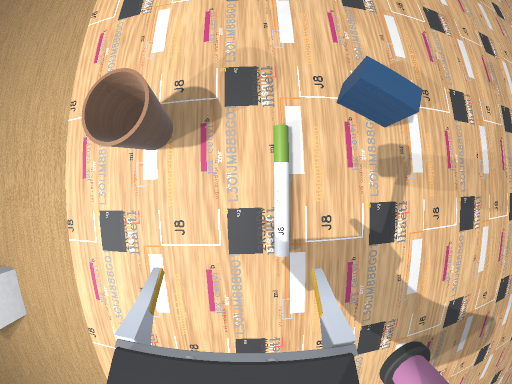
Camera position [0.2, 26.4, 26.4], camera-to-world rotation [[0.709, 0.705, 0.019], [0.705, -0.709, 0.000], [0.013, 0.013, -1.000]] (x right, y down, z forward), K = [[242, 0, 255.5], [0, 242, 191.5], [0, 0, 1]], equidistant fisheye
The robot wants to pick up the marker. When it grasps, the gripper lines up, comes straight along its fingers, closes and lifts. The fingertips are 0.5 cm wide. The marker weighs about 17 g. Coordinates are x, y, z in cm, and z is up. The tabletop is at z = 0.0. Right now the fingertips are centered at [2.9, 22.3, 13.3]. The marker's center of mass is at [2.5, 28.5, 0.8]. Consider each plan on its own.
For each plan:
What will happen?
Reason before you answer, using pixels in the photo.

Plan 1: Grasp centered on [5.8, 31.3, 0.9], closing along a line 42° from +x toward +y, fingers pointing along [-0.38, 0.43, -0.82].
Open fingertips: [281, 191] and [357, 195]
Their height above the table: 0.9 cm
Way in: a finger hits the marker at [281, 198].
Answer: A finger hits the marker on the way in.

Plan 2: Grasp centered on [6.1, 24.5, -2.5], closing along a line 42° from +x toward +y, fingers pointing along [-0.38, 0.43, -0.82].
Open fingertips: [240, 233] and [310, 235]
Their height above the table: -2.5 cm
Way in: a finger hits the table at [238, 254].
Answer: A finger hits the table on the way in.
